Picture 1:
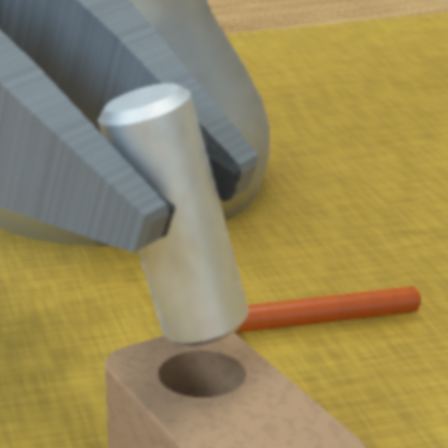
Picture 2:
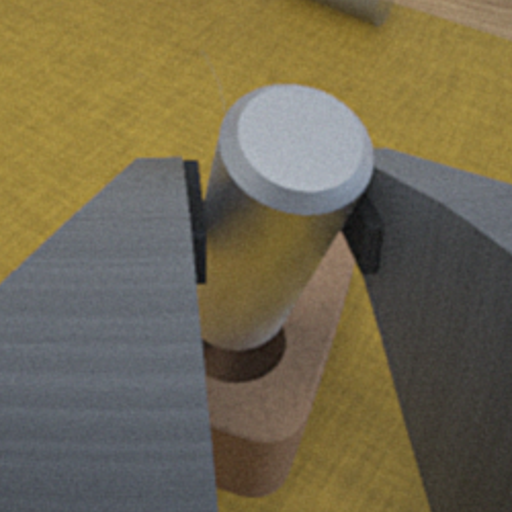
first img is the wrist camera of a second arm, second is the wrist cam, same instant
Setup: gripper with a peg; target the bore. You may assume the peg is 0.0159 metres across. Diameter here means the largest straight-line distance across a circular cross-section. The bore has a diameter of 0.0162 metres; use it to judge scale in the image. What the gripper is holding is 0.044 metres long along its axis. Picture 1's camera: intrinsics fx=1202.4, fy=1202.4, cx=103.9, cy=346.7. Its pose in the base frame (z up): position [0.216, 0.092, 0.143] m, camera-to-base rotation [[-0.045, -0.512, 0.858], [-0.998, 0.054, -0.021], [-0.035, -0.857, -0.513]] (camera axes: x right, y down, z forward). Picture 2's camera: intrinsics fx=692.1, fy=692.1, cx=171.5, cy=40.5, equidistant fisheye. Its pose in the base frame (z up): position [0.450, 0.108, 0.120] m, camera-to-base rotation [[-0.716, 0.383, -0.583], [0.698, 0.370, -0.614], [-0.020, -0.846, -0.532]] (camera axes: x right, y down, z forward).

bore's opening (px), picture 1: (201, 373)
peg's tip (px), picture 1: (207, 328)
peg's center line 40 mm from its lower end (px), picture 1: (147, 118)
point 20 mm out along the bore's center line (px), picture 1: (202, 276)
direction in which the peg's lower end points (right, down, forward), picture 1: [0.28, 0.86, 0.41]
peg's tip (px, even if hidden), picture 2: (233, 303)
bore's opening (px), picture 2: (235, 340)
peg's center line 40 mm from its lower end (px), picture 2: (293, 156)
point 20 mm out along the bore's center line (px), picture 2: (242, 262)
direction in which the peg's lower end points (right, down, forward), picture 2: [-0.08, 0.69, 0.72]
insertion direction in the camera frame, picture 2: [0.02, 0.85, 0.53]
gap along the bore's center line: 9.4 mm
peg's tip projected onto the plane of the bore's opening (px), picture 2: (230, 337)
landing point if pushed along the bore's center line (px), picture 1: (207, 372)
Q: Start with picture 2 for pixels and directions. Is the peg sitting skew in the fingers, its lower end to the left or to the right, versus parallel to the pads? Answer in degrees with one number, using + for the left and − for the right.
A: 6
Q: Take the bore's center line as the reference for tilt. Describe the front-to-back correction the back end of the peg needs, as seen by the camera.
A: Leaning away from the camera
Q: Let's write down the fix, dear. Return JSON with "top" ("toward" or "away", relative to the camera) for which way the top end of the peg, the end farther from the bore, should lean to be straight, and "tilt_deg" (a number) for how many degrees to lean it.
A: {"top": "away", "tilt_deg": 14}
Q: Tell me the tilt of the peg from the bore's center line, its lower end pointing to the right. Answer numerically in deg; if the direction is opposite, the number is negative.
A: -7
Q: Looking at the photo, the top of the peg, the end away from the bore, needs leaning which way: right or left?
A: left
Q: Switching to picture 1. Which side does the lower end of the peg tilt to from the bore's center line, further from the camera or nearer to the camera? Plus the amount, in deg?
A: nearer, 4°
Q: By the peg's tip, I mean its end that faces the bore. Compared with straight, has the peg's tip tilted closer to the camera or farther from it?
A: Closer to the camera.
